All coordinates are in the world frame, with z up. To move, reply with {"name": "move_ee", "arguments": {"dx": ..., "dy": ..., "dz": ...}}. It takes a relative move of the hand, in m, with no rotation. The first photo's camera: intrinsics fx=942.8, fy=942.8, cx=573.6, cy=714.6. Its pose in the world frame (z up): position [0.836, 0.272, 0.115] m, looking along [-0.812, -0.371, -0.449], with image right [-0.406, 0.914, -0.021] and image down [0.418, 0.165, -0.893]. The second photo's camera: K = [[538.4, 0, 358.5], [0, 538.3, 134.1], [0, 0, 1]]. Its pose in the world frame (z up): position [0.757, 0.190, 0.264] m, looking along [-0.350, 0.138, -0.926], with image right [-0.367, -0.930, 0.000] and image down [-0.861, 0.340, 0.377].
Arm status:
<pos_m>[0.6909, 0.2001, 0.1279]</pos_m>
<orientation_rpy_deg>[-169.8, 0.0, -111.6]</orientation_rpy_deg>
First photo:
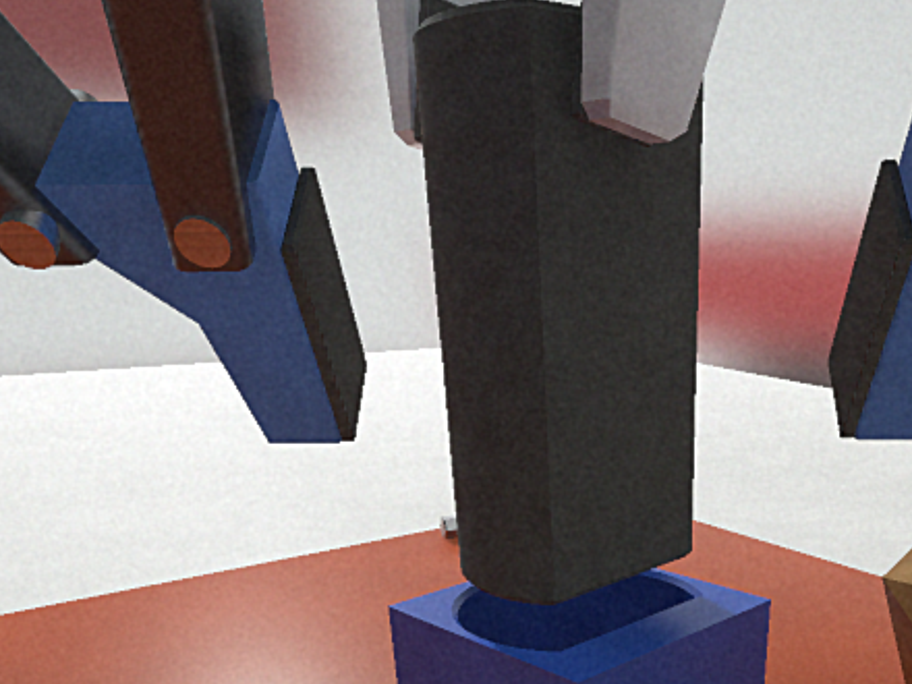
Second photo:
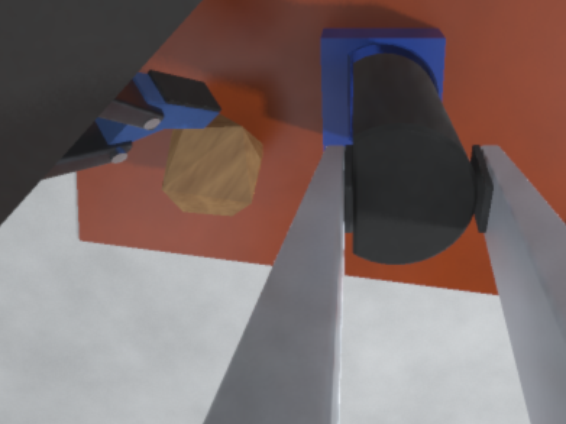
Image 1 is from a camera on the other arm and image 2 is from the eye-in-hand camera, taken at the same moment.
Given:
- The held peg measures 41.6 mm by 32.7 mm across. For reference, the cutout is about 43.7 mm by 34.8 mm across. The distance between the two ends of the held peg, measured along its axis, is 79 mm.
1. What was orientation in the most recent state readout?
[-169.8, 0.0, -111.6]
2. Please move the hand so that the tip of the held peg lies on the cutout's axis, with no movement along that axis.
{"name": "move_ee", "arguments": {"dx": 0.0006, "dy": 0.0002, "dz": 0.0000}}
